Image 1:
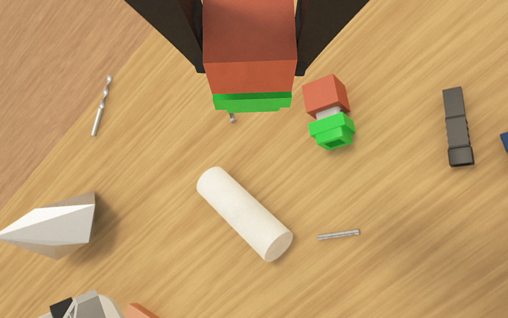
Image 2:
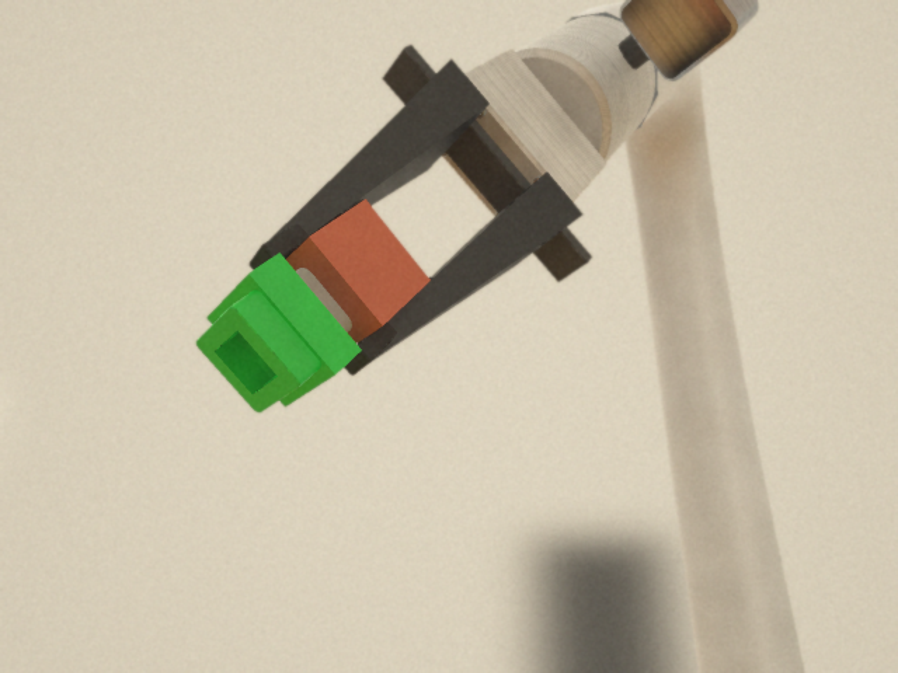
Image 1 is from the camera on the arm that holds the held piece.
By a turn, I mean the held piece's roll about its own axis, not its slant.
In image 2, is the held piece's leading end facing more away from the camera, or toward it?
Toward

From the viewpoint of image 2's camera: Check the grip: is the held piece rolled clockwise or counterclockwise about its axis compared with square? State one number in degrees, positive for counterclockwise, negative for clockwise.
-4

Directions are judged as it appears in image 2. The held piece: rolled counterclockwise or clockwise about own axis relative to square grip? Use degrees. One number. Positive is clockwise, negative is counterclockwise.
4

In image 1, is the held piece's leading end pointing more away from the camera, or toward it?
Away

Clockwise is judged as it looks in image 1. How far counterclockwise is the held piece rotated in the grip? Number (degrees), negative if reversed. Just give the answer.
4
